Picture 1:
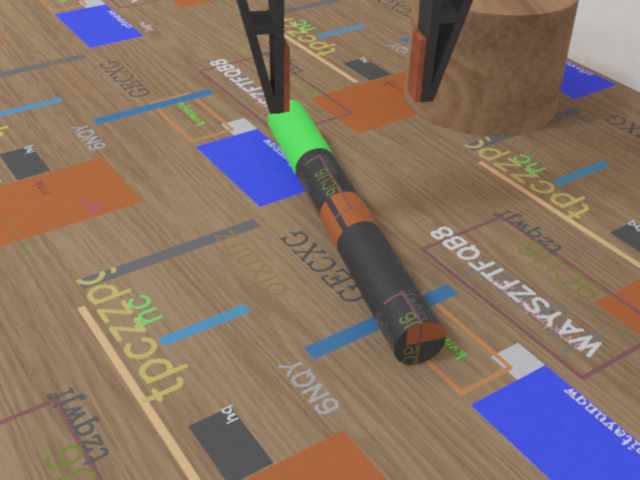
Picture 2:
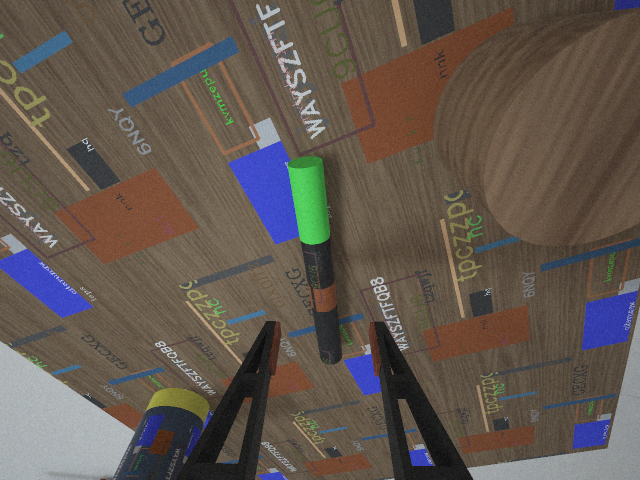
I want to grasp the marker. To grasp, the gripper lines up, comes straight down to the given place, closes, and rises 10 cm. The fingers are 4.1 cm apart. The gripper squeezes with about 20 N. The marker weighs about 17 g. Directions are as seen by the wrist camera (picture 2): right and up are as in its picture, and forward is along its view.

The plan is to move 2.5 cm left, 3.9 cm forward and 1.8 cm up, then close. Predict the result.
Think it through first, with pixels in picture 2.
Open fingertips: [247, 278] and [315, 278]
Their height above the table: 0.5 cm
Way in: a finger hits the marker at [321, 295].
Answer: A finger hits the marker on the way in.

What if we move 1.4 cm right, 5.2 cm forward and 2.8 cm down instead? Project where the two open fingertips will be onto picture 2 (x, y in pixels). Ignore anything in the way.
[312, 347] and [377, 347]

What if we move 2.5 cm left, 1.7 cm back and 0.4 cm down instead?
[213, 350] and [313, 351]
